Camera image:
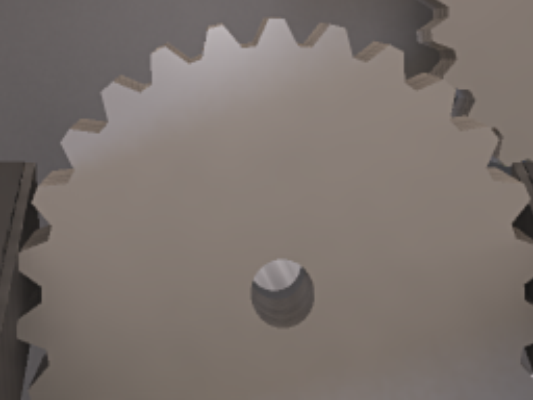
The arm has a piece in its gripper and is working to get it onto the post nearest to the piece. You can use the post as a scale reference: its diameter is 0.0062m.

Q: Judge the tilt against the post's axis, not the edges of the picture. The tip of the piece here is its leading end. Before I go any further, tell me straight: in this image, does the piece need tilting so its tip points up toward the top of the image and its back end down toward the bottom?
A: No
